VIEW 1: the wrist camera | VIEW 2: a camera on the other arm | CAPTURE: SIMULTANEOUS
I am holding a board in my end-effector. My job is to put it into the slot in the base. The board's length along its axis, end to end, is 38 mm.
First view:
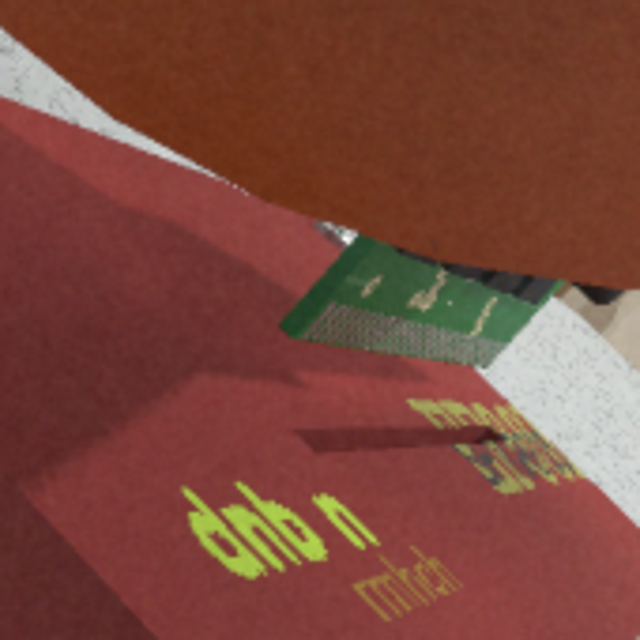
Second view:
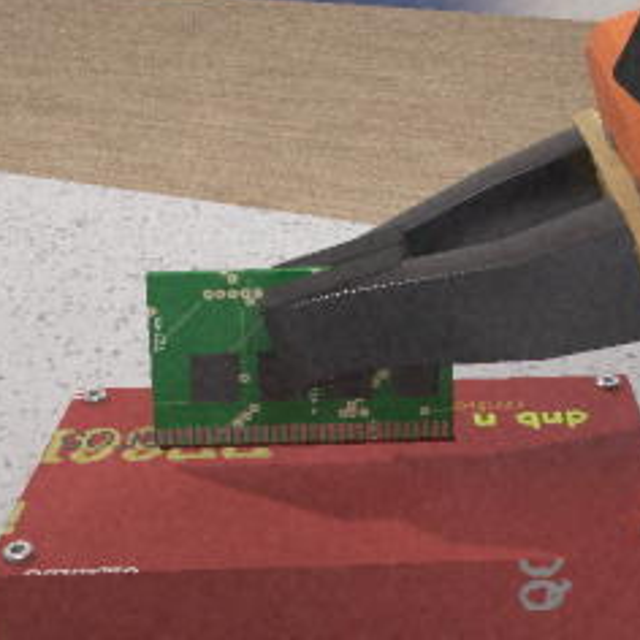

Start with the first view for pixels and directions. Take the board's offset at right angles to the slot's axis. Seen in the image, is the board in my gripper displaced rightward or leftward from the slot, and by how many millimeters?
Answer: Leftward, 6.6 mm

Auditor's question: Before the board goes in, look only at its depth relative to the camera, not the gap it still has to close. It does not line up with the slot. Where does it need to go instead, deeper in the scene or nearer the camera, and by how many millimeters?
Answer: Nearer the camera, 1.6 mm
